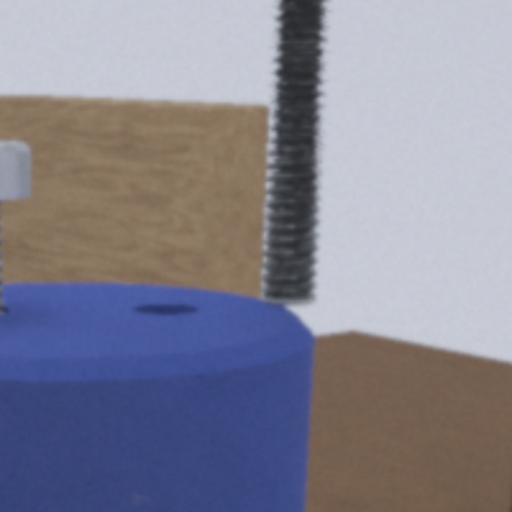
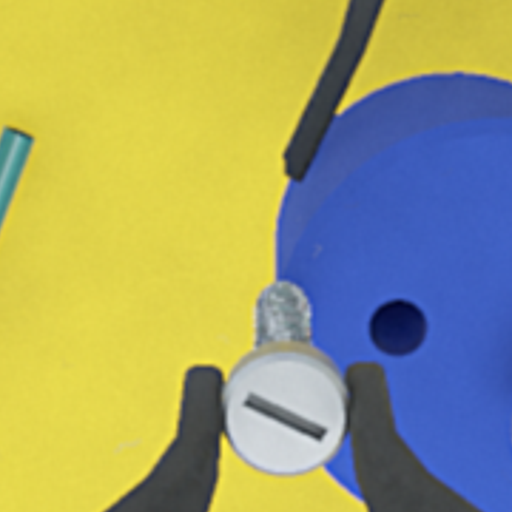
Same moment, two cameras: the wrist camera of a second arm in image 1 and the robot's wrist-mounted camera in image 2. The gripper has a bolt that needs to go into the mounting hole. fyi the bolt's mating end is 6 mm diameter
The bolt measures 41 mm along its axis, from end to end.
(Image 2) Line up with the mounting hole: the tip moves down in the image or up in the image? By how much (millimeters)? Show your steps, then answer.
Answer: Tip at [281, 307], mounting hole at [398, 328]
Gap along the axis ≈ 0.2 mm
Pushed straight in, it lands at [281, 306]
Its miss has a component of 21.7 px up in the image
Scale that way ≈ 8.76 px/mm
Offset = 21.7 / 8.76 = 2.5 mm
So: 2.5 mm down
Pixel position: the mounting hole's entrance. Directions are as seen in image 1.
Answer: [165, 309]
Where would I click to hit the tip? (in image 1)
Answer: [287, 302]
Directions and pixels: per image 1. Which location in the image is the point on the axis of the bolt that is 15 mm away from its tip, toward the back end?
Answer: [295, 147]
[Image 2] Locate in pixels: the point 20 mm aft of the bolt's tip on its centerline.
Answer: [283, 354]
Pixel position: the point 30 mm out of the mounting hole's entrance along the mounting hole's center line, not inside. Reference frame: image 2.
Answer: [420, 407]
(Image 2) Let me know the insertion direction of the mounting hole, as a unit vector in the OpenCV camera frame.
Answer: [-0.01, -0.32, 0.95]
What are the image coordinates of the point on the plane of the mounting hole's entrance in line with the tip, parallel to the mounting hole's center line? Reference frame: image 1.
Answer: [287, 303]
